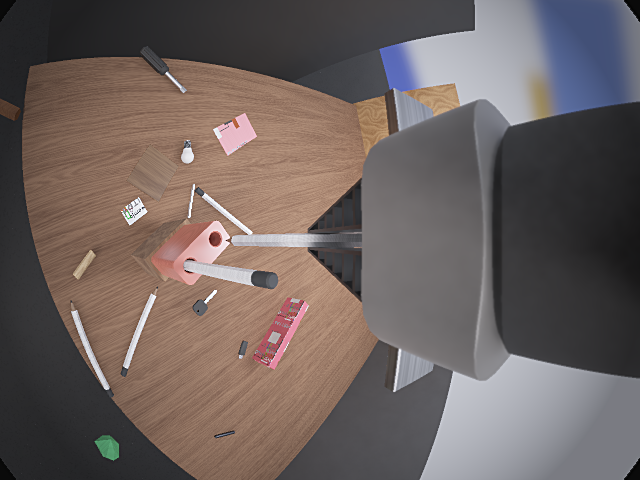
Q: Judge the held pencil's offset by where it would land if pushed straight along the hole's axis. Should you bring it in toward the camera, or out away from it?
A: In toward the camera

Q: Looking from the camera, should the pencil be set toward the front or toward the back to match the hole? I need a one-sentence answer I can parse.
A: It should be set toward the front.

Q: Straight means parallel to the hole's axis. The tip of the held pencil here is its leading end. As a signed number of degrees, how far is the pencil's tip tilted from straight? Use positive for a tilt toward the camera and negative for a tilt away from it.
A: +2°

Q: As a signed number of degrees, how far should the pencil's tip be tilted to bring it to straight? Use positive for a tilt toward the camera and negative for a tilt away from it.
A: -2°
